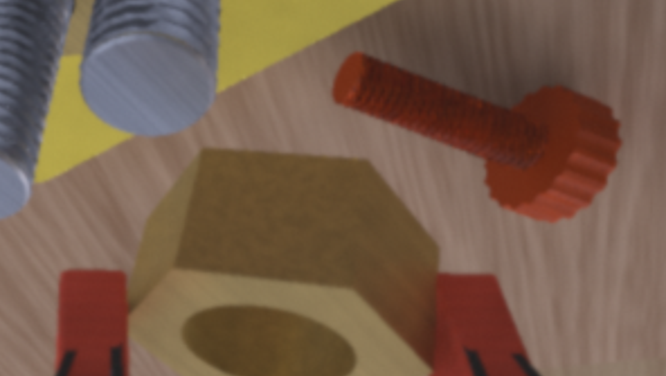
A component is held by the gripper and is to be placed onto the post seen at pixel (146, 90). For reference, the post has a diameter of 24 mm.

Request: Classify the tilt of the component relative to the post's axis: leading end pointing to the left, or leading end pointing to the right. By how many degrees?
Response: 8 degrees right
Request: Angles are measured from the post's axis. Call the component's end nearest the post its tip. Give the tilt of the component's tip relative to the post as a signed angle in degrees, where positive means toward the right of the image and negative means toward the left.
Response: +8°
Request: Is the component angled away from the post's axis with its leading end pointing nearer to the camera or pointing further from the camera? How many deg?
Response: 5 degrees nearer
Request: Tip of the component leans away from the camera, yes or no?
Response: No
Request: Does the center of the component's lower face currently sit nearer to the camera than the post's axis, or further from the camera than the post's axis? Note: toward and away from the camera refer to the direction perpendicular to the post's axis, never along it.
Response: Further
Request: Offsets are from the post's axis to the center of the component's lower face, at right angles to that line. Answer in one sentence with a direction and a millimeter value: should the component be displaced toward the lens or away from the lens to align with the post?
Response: It should be displaced 6.2 mm toward the lens.
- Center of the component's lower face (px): (286, 230)
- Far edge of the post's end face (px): (147, 135)
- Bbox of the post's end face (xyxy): [82, 39, 210, 135]
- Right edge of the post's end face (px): (210, 92)
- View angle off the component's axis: 56 degrees
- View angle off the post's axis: 43 degrees
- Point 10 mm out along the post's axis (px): (140, 133)
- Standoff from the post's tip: 23.6 mm
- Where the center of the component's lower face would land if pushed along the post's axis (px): (284, 122)
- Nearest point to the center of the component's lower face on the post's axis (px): (132, 197)
